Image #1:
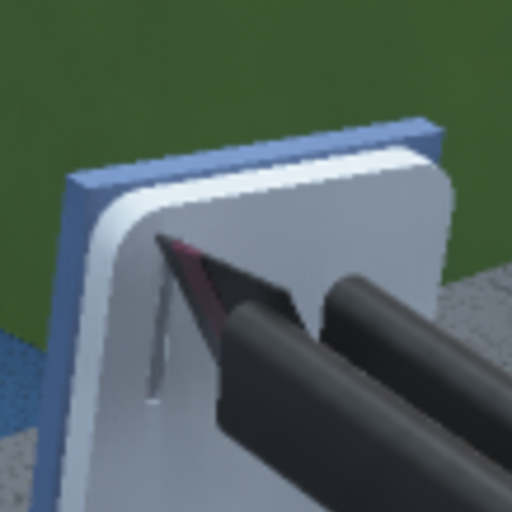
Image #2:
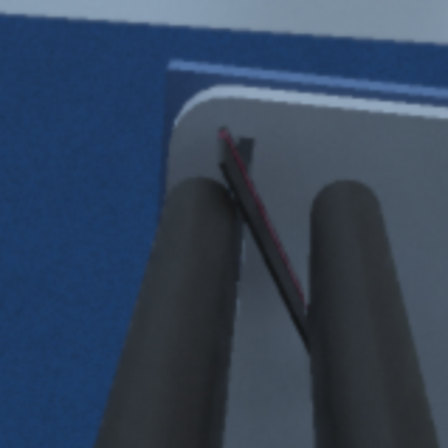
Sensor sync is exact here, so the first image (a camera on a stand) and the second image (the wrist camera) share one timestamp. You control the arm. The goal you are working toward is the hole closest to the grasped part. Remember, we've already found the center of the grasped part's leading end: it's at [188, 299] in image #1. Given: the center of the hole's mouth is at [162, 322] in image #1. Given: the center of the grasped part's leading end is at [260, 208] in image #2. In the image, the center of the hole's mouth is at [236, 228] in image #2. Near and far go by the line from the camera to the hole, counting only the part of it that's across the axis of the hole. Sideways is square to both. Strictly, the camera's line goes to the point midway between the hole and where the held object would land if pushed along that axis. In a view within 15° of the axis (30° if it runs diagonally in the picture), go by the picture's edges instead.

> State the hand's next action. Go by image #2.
Swing the grasped part's back end 8° to the far side, pivoting on its leading end. Twist it 30° clockwise, as seen from its back end. Shift the grasped part 2.9 mm left and 3.4 mm to the far side. Then guide it straight in.
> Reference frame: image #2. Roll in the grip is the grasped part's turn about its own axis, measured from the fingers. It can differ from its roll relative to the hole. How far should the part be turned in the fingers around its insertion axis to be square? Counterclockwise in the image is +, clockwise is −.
-26°
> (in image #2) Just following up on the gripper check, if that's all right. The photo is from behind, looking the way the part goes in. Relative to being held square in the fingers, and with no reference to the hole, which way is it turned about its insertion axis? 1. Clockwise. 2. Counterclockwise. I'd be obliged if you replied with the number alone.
2
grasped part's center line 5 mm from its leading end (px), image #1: [210, 309]
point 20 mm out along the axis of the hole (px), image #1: [246, 382]
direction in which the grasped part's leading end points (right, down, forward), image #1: [-0.48, -0.35, 0.80]
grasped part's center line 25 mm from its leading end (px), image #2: [266, 254]
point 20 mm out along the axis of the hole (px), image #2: [230, 288]
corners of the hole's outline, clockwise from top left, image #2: [237, 138], [252, 140], [235, 313], [221, 312]
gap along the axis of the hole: 1.3 mm
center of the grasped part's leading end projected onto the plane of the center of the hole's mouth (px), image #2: [261, 205]
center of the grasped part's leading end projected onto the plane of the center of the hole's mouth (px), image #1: [183, 296]
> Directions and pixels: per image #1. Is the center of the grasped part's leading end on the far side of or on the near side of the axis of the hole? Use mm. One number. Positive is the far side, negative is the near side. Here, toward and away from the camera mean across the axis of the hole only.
0.2
